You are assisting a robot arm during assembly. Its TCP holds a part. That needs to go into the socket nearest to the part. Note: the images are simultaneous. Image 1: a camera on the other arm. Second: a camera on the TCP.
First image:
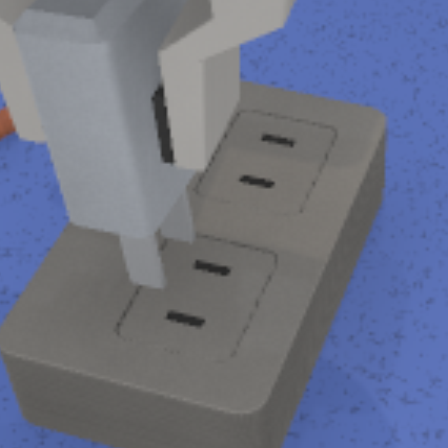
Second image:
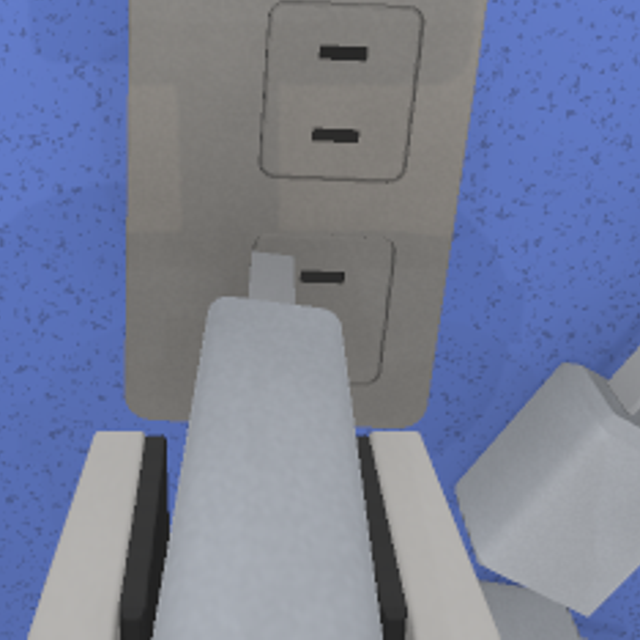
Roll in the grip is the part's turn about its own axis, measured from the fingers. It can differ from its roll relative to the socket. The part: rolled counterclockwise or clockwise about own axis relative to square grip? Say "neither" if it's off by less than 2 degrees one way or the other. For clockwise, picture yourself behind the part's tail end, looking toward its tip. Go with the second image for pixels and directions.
Clockwise
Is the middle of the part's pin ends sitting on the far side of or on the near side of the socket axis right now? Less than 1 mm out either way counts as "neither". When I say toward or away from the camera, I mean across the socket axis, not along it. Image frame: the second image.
Near side
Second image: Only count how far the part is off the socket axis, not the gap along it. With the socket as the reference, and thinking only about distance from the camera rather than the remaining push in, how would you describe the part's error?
Closer to the camera than the target
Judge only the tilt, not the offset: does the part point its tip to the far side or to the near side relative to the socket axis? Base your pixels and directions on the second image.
Far side
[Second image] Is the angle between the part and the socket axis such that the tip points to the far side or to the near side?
Far side
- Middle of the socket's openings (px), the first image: [199, 293]
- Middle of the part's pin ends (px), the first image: [164, 261]
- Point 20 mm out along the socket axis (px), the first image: [188, 216]
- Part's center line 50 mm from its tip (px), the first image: [110, 28]
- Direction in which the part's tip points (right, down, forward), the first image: [0.05, 0.72, 0.69]
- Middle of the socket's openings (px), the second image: [318, 312]
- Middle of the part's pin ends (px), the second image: [268, 294]
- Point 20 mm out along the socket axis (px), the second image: [341, 434]
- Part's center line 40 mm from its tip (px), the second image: [258, 606]
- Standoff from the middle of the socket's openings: 1.5 mm
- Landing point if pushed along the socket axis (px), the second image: [267, 287]
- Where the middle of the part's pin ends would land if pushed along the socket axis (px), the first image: [165, 266]
